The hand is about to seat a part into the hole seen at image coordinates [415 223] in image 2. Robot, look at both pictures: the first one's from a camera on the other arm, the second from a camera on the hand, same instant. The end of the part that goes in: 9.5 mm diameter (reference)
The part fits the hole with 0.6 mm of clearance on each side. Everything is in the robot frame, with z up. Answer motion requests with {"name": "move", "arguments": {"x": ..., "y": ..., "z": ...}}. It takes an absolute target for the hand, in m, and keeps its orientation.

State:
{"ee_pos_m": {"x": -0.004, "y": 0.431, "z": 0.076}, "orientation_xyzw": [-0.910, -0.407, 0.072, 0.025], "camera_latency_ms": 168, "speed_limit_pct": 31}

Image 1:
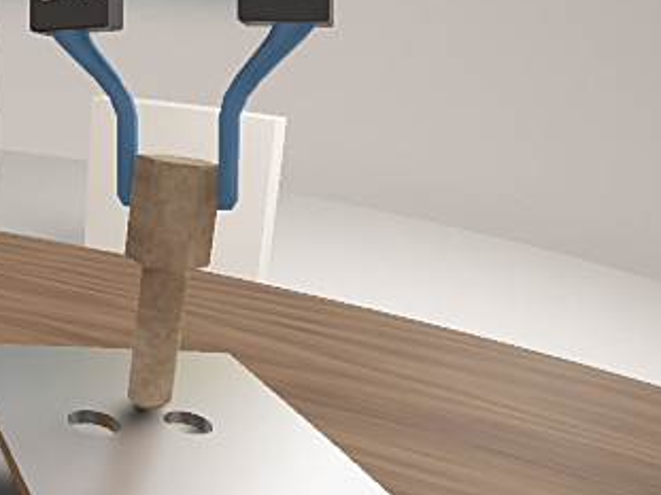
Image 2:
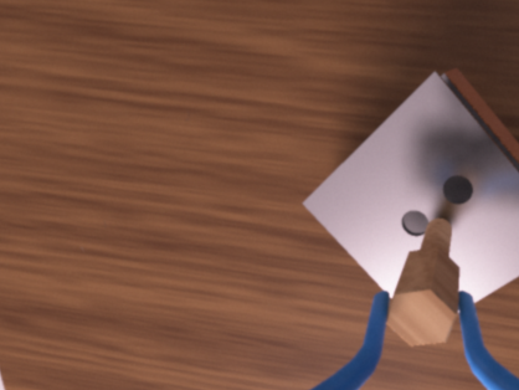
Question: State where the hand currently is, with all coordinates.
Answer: {"x": -0.004, "y": 0.431, "z": 0.076}
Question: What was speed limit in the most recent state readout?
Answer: 31%
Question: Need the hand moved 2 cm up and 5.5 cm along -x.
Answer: {"name": "move", "arguments": {"x": -0.059, "y": 0.431, "z": 0.096}}
